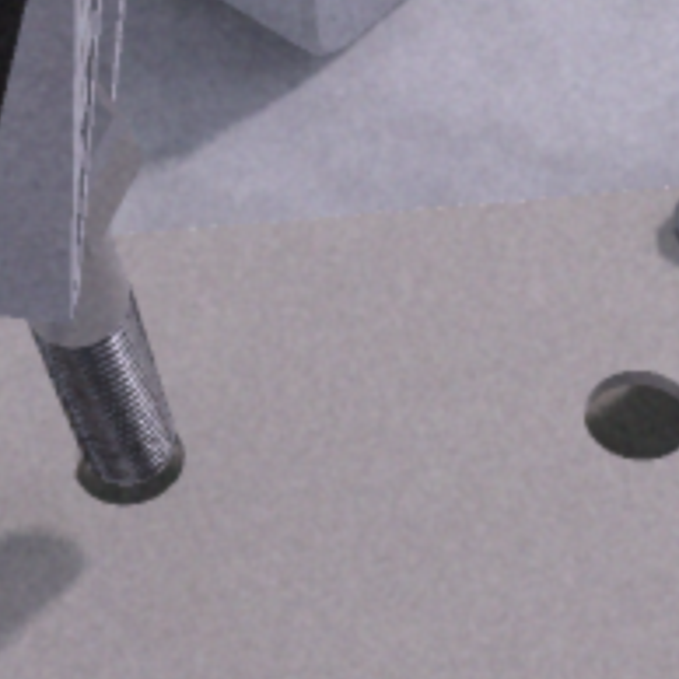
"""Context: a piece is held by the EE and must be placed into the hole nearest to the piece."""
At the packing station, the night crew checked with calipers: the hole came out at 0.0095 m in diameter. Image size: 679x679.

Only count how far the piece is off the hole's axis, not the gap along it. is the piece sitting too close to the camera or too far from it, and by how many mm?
too close to the camera, 3 mm
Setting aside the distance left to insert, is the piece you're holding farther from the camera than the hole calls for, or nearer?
Nearer
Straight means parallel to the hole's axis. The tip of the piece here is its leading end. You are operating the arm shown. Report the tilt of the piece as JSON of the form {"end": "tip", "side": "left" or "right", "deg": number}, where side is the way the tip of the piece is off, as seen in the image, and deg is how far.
{"end": "tip", "side": "right", "deg": 4}
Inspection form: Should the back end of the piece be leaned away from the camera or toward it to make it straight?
The back end should be leaned 14° away from the camera.
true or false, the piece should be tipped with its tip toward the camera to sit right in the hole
true
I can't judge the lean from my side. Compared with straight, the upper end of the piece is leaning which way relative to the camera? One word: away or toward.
toward
